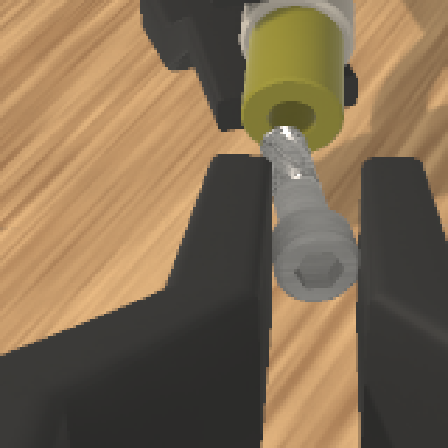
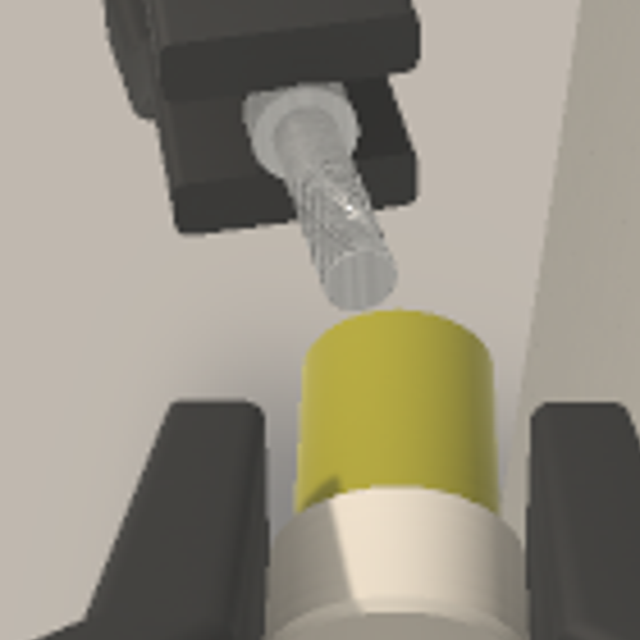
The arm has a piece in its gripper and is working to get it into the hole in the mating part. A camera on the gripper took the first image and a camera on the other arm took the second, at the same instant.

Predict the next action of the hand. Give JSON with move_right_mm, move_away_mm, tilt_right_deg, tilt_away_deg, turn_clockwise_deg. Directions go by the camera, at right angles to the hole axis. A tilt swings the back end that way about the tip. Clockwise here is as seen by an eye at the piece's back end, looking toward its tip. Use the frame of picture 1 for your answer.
{"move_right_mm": 0.9, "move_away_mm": 2.8, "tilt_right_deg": -10, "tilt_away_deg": 14, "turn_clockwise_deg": 0}
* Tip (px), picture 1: [283, 145]
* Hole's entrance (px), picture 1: [292, 119]
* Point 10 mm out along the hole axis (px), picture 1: [288, 169]
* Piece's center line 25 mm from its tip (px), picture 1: [314, 254]
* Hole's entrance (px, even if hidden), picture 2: [398, 371]
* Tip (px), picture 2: [360, 281]
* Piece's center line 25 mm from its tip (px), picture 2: [300, 123]
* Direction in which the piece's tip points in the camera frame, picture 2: [0.22, 0.37, -0.90]
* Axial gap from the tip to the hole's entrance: 9 mm
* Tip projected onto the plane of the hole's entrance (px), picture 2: [358, 364]
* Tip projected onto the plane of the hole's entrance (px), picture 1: [286, 102]

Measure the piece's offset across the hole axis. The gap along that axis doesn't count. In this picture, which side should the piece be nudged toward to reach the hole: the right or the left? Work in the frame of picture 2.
It should be nudged toward the right.

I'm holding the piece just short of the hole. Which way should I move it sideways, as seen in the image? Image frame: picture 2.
Right.

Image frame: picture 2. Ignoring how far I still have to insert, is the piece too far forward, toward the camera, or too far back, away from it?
It's too far forward.
